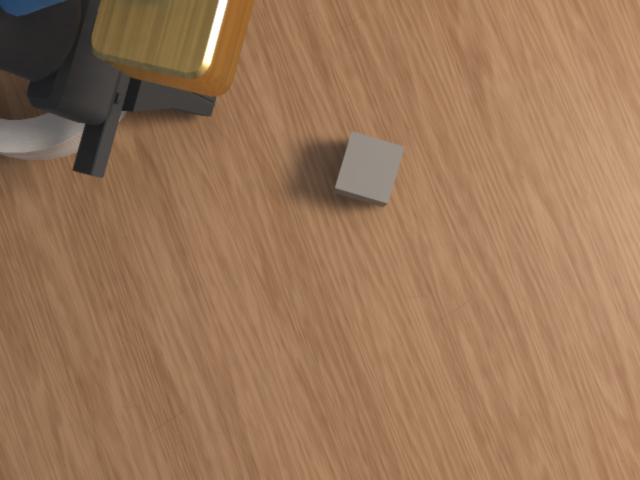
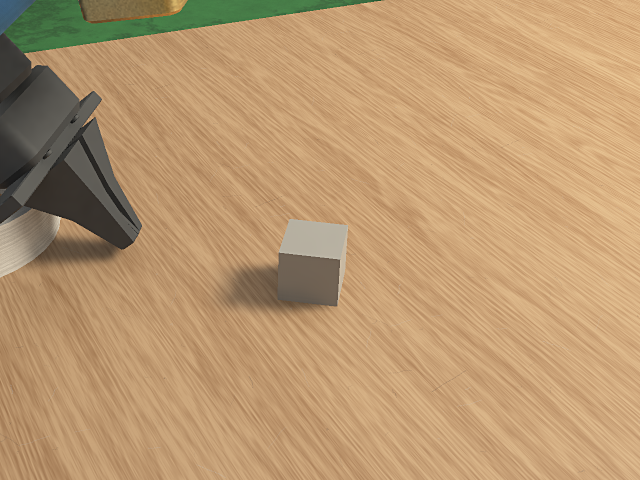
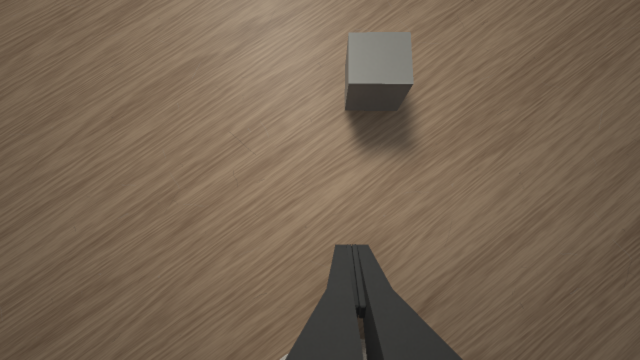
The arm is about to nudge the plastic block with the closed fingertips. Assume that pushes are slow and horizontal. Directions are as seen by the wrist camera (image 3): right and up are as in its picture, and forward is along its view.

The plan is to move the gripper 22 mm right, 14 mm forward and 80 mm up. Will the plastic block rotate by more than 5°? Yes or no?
Yes

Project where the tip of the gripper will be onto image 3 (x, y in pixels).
[390, 82]

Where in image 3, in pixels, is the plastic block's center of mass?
[374, 74]

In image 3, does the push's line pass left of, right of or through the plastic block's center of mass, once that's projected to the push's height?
Right of it

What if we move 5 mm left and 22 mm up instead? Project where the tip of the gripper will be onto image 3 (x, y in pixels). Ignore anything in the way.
[339, 200]

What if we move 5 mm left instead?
[339, 249]

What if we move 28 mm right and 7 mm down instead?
[414, 264]
